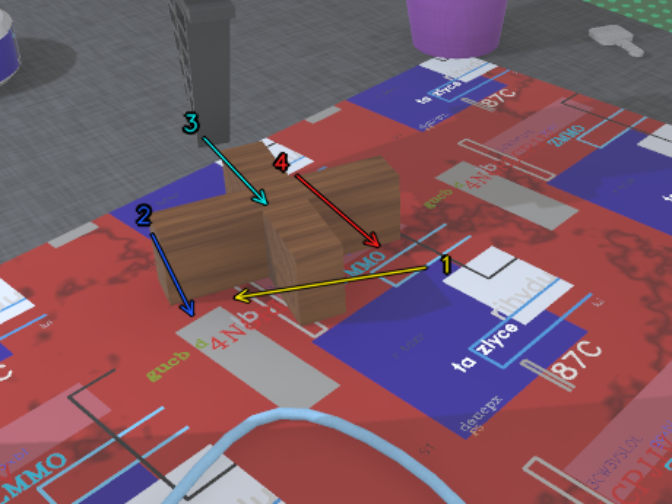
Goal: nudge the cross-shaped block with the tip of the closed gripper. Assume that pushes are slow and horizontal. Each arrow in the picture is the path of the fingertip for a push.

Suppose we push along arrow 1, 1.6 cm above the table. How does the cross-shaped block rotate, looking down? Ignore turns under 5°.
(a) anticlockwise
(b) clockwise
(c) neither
b

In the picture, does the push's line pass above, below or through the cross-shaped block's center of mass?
Below it

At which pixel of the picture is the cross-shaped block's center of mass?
(279, 227)
